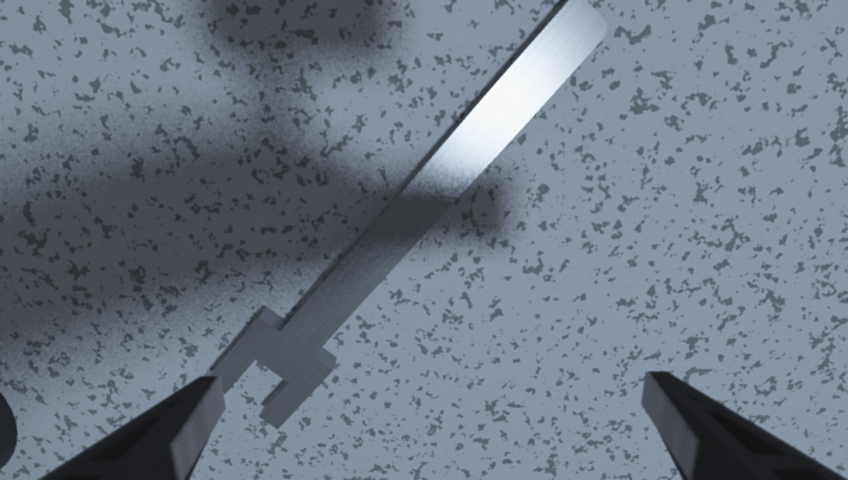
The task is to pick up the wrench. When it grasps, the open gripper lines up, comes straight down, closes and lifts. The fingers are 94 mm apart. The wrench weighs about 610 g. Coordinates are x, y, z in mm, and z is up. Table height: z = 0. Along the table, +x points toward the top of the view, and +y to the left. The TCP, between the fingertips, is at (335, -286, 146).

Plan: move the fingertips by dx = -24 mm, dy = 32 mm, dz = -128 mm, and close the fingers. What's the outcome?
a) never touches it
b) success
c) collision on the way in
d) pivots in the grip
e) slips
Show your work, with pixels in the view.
Open fingertips: (264, 275) and (461, 272)
Their height above the table: 18 mm
Way in: clear.
Between the pads: nothing. They close 5 mm short of it.
Answer: a

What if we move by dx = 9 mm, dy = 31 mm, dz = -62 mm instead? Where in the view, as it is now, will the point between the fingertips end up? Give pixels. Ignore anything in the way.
(337, 256)
